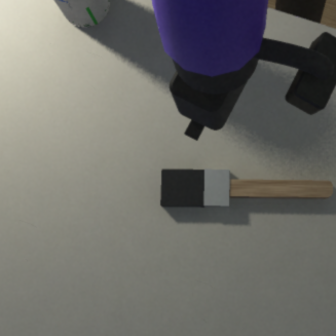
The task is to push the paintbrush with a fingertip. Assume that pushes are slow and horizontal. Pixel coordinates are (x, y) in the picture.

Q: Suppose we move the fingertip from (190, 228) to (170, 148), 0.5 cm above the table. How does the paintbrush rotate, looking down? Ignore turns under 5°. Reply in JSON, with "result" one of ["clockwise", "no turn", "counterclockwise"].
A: {"result": "clockwise"}
